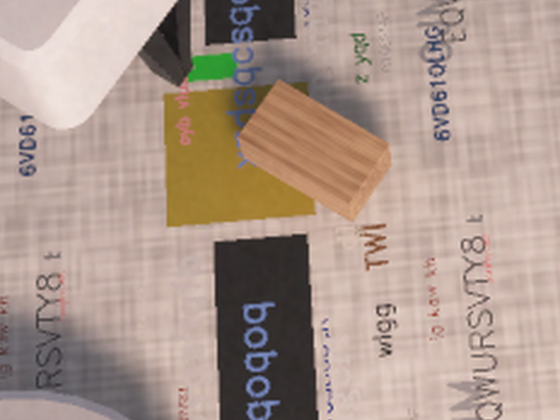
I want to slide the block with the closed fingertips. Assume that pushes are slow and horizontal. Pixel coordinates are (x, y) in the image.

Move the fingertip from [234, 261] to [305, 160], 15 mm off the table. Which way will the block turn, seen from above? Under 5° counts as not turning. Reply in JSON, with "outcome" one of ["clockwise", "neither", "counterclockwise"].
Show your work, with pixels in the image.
In the image, it goes mostly up.
The center of mass is at [315, 150].
The push's line passes through the center of mass.
Pushing up, through the center of mass, slides it with almost no turn.
Answer: {"outcome": "neither"}
